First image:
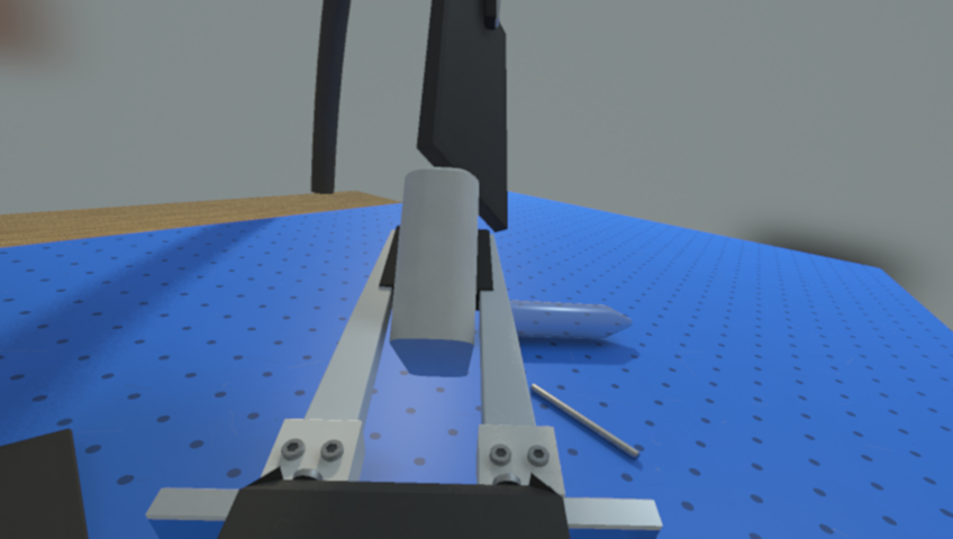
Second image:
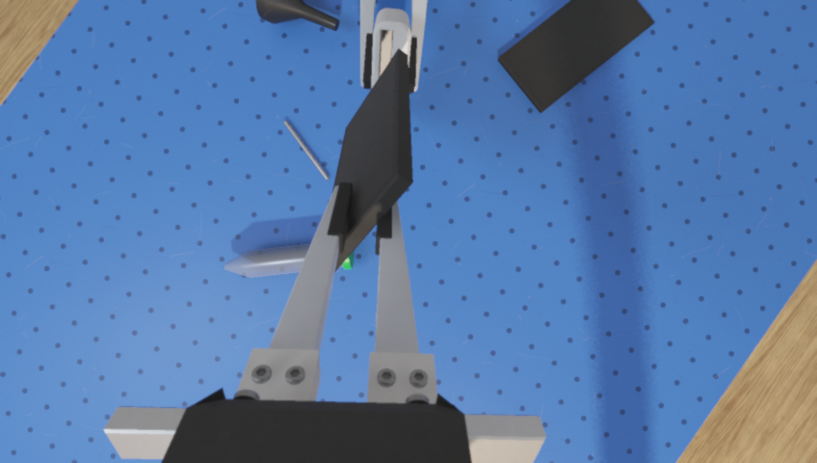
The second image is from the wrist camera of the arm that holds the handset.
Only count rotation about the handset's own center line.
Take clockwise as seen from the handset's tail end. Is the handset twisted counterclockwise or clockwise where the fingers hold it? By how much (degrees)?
clockwise, 30.2°
